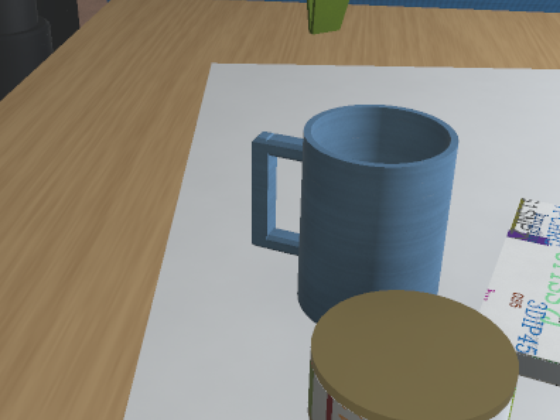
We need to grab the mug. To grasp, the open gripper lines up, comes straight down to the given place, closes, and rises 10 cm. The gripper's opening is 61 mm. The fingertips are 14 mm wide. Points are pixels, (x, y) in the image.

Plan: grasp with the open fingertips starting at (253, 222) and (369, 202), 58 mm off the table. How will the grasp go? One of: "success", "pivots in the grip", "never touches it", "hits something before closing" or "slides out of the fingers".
success
